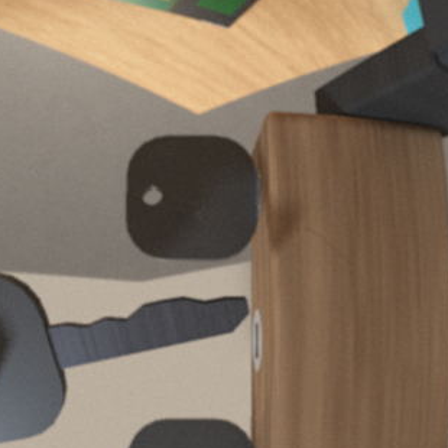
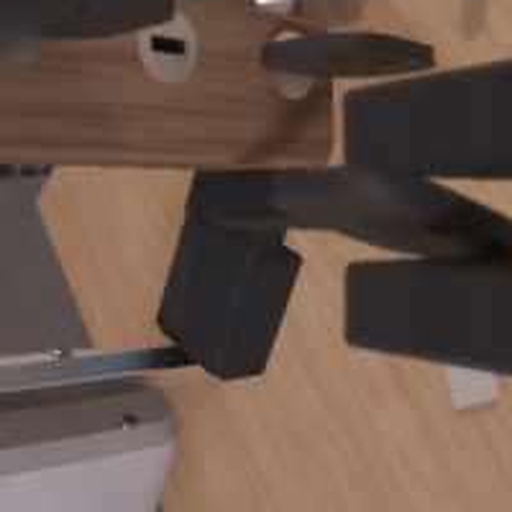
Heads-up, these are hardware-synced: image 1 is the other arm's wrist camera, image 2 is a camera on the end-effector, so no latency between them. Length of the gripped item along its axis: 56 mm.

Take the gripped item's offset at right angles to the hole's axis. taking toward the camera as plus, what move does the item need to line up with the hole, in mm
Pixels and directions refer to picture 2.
+2.5 mm
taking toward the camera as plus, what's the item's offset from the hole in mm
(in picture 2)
-2.5 mm
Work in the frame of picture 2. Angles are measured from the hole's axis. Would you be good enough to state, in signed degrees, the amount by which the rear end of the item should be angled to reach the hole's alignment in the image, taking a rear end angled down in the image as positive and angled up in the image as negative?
+3°
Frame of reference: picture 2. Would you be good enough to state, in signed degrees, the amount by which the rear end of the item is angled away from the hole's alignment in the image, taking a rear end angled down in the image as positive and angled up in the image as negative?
-3°
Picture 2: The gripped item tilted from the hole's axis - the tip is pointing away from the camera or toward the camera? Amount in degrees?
12° away
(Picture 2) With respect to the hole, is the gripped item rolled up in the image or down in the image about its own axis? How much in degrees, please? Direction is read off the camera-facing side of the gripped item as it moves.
17° up
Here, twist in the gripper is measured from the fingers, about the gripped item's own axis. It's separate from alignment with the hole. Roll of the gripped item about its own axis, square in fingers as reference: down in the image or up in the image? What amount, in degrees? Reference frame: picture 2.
17° up
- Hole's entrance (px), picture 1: (257,340)
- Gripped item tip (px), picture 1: (247,304)
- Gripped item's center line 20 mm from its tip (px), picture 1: (114,333)
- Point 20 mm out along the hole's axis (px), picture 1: (159,340)
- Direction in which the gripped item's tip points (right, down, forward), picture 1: [0.98, -0.21, -0.01]
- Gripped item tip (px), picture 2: (217,218)
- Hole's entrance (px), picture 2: (168,45)
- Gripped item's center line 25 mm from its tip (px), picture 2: (308,217)
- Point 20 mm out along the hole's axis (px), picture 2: (254,27)
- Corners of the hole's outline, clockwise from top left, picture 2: (151,34), (185,40), (185,56), (151,51)
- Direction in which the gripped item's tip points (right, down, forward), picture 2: [-0.41, -0.01, 0.91]
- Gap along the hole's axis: 5.4 mm
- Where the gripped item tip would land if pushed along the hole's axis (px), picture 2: (195,217)
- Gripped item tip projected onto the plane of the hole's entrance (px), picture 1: (283,305)
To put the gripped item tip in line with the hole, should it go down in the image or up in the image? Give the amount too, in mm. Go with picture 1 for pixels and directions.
6.1 mm down
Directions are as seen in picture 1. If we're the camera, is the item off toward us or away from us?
toward us
